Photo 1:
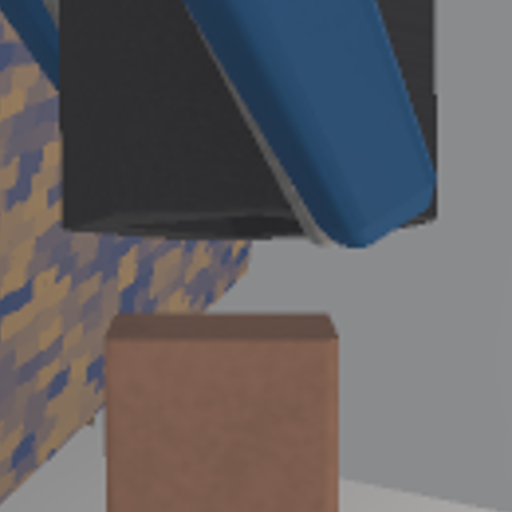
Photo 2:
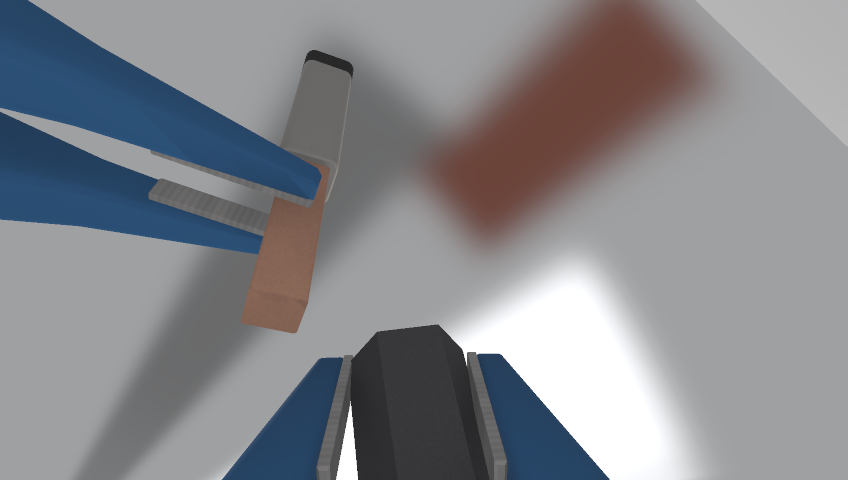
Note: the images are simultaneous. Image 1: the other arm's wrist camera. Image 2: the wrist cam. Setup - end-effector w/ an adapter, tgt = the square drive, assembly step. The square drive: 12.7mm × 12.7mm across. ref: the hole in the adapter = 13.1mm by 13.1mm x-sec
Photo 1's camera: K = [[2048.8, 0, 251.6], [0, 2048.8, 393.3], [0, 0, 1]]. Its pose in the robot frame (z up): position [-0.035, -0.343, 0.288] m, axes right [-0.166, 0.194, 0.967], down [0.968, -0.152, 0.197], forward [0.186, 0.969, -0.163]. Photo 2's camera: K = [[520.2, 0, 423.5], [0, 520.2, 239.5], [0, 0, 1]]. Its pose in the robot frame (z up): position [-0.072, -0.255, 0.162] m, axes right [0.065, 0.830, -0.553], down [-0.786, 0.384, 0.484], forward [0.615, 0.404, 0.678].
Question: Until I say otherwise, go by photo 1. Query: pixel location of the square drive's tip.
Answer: (221, 326)
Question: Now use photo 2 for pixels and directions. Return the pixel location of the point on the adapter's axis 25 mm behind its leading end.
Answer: (425, 462)
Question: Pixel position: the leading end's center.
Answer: (405, 355)
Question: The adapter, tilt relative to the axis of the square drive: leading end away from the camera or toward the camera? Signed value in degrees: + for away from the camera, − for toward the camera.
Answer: -2
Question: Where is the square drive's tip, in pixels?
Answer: (273, 312)
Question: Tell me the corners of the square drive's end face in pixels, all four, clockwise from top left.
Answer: (248, 288), (308, 301), (296, 334), (240, 323)
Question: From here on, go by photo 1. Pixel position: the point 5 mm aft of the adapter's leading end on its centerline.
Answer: (245, 156)
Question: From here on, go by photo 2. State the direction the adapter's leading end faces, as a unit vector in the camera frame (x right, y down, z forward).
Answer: [-0.18, -0.72, 0.67]
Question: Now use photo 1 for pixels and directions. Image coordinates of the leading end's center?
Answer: (245, 226)
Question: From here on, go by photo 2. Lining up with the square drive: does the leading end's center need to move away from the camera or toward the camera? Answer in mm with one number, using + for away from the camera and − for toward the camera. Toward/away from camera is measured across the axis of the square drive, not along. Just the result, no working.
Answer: -8.4
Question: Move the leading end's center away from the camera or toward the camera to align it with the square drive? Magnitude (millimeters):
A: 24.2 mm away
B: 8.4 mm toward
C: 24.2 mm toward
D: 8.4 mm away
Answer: B
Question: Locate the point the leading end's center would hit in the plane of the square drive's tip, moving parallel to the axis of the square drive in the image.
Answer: (405, 344)
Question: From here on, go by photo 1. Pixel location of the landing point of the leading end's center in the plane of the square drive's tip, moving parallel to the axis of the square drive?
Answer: (245, 271)
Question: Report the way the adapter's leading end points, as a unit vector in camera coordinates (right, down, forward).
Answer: [0.01, 1.00, 0.00]
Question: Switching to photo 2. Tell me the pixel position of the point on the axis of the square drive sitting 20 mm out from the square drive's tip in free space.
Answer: (255, 394)
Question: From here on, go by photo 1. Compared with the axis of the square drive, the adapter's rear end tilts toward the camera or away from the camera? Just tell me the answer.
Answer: Away
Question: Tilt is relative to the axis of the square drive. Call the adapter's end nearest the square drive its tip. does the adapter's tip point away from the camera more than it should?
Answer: no
